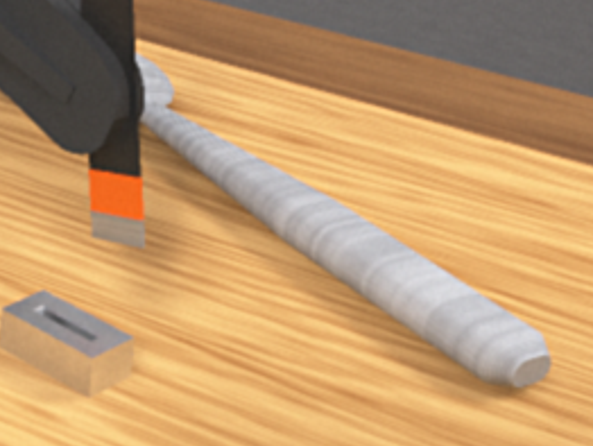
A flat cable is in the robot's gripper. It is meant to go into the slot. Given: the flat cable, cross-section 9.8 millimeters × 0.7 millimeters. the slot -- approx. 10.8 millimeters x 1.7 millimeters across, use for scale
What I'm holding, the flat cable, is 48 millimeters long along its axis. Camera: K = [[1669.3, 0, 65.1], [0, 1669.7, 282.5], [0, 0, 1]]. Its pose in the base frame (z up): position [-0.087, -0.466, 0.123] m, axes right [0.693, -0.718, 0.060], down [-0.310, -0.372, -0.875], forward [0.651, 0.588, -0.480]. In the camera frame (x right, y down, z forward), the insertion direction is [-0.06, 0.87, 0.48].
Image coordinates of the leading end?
(118, 242)
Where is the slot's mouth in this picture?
(67, 322)
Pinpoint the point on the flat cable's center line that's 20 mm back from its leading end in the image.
(111, 102)
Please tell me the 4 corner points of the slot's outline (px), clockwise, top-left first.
(35, 309), (43, 306), (99, 336), (91, 340)
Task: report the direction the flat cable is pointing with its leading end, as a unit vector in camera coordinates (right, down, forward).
[0.06, 0.95, 0.29]
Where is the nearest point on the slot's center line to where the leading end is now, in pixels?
(71, 265)
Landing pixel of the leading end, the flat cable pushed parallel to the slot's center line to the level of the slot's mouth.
(113, 298)
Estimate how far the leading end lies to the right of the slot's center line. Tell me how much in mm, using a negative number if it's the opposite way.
+6.3
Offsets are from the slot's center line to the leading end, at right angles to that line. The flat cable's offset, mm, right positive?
6.3 mm
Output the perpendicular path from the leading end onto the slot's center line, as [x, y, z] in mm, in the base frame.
[-10.3, -0.6, 0.0]
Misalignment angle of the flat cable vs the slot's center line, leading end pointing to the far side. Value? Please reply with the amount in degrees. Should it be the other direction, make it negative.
-11
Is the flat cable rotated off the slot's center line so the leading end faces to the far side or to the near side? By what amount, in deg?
11° to the near side
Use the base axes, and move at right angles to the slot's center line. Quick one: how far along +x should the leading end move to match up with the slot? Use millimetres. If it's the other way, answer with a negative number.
-10.3
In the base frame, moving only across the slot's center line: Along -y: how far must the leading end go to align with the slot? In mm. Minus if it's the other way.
+0.6
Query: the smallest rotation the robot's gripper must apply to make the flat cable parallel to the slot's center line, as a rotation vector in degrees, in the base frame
[13, -4, 0]
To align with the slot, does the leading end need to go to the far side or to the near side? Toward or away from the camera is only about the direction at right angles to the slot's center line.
Near side
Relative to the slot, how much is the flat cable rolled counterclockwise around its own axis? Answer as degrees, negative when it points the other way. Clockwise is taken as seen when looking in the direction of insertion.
-2
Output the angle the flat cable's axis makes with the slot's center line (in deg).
14
